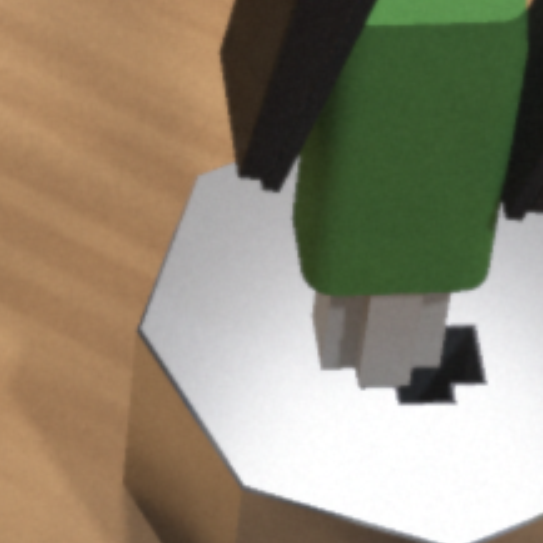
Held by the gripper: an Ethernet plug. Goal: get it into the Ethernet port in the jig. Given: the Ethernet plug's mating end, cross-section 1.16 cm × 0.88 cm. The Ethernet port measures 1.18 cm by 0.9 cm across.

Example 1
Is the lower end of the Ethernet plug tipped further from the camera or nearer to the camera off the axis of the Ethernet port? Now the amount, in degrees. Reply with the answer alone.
0°
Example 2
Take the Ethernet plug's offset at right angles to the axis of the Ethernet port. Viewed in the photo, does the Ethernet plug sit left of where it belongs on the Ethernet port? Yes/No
Yes
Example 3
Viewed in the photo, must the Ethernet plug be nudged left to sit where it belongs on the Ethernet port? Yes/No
No
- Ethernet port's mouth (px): [418, 356]
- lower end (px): [374, 342]
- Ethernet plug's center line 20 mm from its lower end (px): [394, 213]
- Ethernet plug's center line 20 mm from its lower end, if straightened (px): [394, 213]
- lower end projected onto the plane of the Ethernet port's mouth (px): [372, 356]
